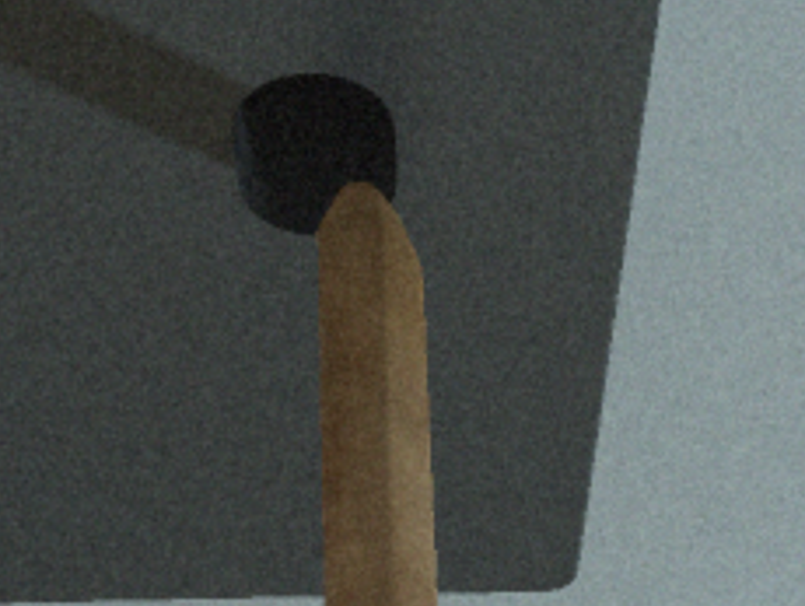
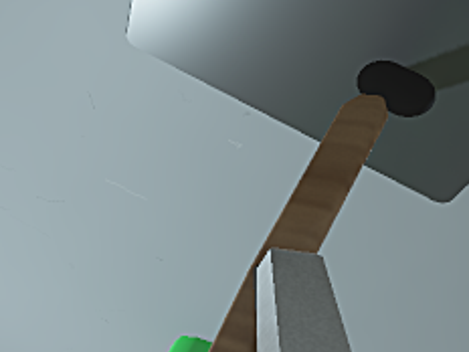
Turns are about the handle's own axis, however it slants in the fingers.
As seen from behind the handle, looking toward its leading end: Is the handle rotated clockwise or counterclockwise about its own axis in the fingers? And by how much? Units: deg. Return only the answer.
counterclockwise, 27 degrees
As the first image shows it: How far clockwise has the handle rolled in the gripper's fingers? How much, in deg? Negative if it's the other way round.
-27
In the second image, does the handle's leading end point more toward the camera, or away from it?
away
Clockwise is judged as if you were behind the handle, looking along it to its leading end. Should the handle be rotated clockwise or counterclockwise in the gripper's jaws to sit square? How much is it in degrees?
clockwise, 27 degrees
